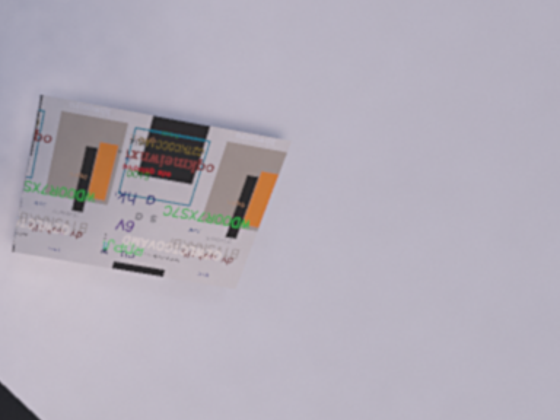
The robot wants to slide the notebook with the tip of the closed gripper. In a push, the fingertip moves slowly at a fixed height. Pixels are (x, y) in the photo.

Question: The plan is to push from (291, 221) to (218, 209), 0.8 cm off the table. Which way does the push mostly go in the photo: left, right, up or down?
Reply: left

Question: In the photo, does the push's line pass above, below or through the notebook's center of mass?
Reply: Through it

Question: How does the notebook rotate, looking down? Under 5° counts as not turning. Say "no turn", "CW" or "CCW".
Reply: no turn
